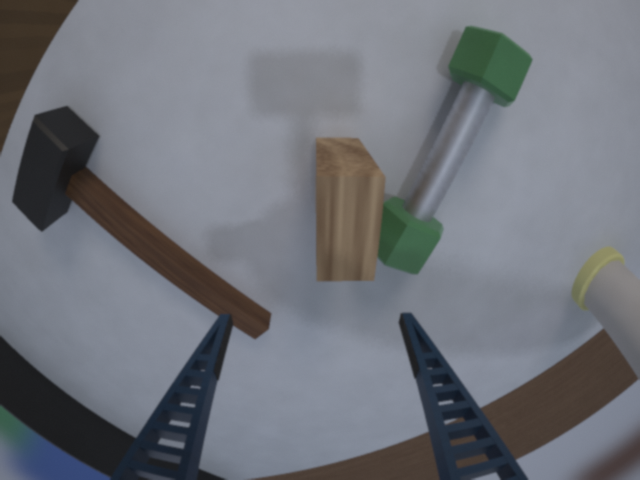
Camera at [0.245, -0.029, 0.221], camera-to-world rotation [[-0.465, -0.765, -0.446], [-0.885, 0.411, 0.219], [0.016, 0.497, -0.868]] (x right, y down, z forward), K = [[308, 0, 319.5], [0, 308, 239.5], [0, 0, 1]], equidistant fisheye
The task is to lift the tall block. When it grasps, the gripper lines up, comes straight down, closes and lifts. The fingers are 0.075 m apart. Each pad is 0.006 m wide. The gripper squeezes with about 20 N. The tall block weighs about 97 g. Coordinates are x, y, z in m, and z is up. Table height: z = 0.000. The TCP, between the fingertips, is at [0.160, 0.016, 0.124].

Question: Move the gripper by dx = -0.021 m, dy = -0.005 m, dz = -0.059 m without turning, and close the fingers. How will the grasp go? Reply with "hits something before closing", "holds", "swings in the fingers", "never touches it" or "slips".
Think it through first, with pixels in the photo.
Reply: Open fingertips: [279, 272] and [397, 270]
Their height above the table: 0.064 m
Way in: clear.
Between the pads: nothing. They close 0.011 m to the side of it.
Answer: never touches it

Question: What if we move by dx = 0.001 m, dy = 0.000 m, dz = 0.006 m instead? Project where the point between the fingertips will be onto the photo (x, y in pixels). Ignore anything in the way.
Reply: [314, 329]

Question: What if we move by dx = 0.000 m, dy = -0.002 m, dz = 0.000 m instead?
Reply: [320, 318]

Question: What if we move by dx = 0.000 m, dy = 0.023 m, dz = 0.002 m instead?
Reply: [271, 339]

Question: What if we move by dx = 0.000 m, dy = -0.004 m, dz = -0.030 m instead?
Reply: [322, 276]
